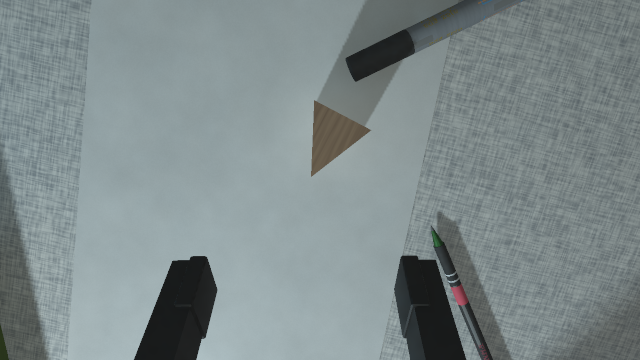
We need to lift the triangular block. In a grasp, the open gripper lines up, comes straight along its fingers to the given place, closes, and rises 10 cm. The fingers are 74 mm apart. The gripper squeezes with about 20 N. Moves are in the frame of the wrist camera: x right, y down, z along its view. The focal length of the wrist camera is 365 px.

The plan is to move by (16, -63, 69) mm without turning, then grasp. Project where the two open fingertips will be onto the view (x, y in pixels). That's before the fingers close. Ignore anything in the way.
(274, 137) and (399, 136)

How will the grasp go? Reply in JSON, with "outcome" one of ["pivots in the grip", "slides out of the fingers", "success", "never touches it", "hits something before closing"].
{"outcome": "success"}

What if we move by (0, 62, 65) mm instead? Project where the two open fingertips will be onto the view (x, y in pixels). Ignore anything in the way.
(245, 351) and (373, 351)

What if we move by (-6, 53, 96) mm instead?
(246, 315) and (357, 315)
